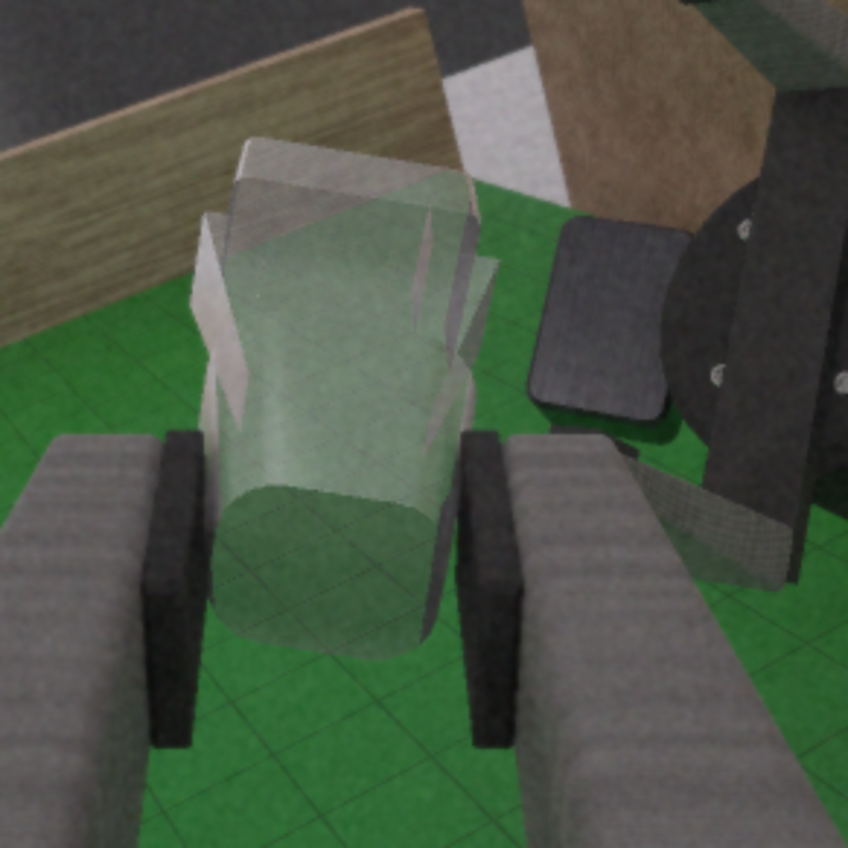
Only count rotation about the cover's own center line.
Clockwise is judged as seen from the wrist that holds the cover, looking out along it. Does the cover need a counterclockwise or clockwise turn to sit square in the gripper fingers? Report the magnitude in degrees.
9° counterclockwise
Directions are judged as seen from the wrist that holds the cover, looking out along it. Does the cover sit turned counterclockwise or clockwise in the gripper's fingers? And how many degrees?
9° clockwise
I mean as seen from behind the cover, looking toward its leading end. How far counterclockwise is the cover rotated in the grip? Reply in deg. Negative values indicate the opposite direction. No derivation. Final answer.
-9
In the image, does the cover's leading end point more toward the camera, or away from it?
away
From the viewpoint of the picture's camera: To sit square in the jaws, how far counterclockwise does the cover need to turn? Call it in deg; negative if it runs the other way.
9
